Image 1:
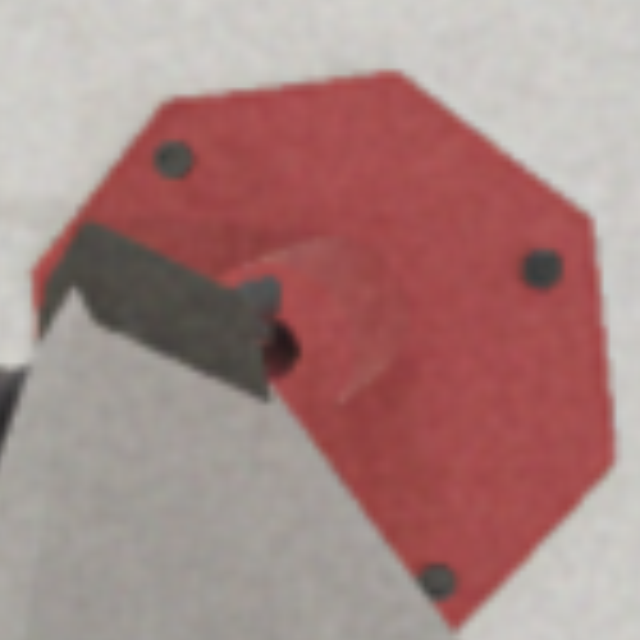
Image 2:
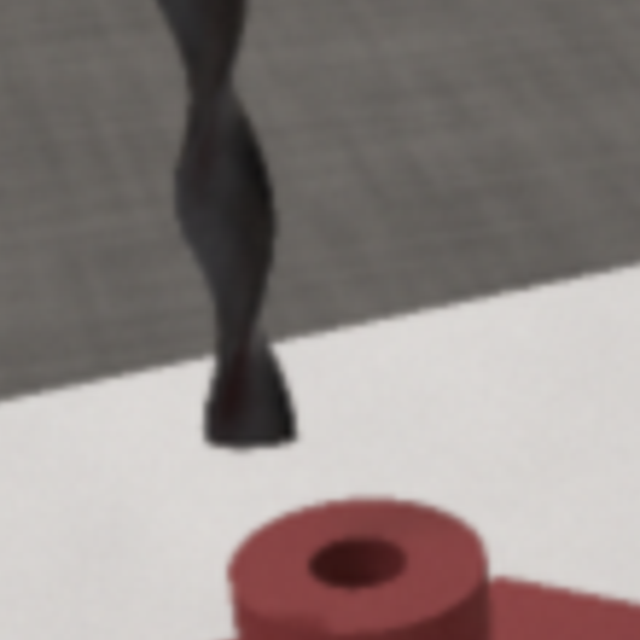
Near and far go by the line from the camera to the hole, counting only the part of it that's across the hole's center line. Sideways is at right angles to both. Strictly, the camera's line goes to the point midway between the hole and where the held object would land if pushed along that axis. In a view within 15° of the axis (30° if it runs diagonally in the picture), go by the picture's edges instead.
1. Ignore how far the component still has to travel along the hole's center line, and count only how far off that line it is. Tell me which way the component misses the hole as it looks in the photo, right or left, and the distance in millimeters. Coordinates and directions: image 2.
Left, 7 millimeters

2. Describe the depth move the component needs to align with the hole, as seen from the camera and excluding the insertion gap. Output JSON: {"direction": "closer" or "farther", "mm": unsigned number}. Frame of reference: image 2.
{"direction": "closer", "mm": 2}
